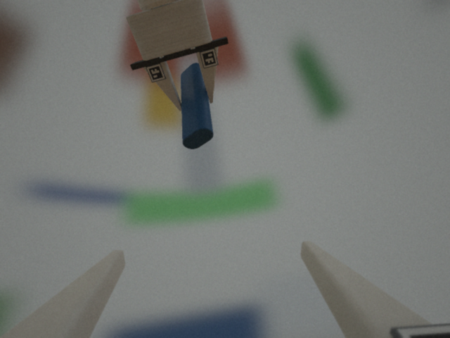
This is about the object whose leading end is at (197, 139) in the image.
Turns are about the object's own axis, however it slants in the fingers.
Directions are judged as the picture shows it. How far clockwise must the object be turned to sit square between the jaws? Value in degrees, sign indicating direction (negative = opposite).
+26
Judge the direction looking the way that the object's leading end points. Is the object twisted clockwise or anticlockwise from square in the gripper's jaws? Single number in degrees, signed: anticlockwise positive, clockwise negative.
-26
